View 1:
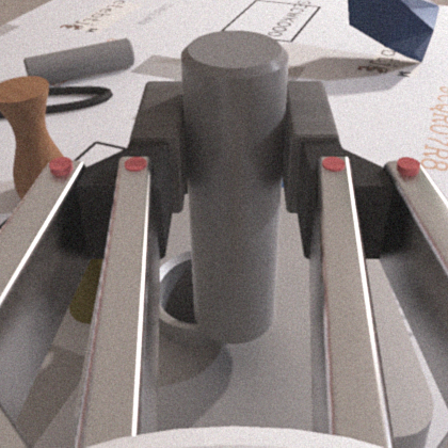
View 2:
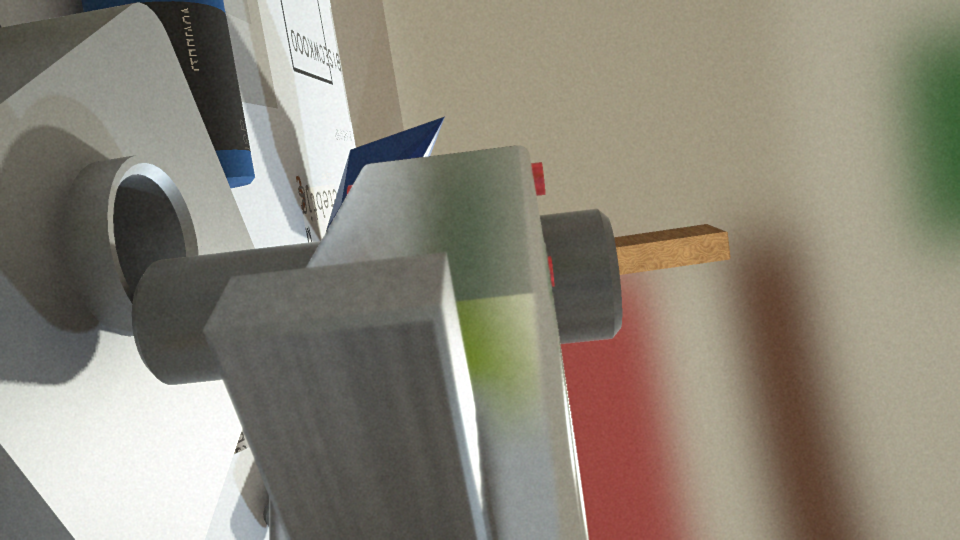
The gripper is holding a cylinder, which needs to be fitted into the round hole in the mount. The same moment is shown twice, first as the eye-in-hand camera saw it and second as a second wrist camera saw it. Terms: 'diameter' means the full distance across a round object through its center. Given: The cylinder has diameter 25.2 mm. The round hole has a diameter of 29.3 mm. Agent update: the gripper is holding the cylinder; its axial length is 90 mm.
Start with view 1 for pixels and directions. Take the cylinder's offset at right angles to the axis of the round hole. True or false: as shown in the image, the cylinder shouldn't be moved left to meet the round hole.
False

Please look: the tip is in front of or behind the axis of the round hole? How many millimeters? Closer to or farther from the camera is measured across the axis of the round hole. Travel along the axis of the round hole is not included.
in front, 14.0 mm

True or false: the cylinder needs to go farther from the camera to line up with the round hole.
True

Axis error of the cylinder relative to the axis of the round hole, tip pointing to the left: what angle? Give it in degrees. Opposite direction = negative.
2.1

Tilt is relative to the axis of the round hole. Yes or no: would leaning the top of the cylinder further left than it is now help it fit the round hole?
yes
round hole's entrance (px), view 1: x=200, y=284
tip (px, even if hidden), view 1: x=234, y=313
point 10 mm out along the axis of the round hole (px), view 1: x=198, y=262
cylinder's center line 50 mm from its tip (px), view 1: x=234, y=186
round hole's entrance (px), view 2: x=160, y=242
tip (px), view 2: x=161, y=323
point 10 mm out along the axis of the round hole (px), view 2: x=206, y=235
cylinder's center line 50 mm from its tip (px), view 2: x=406, y=295
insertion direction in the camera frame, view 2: [-0.99, 0.14, 0.09]
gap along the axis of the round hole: 0.5 mm
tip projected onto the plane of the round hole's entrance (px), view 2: x=158, y=323
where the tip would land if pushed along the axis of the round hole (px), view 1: x=234, y=314
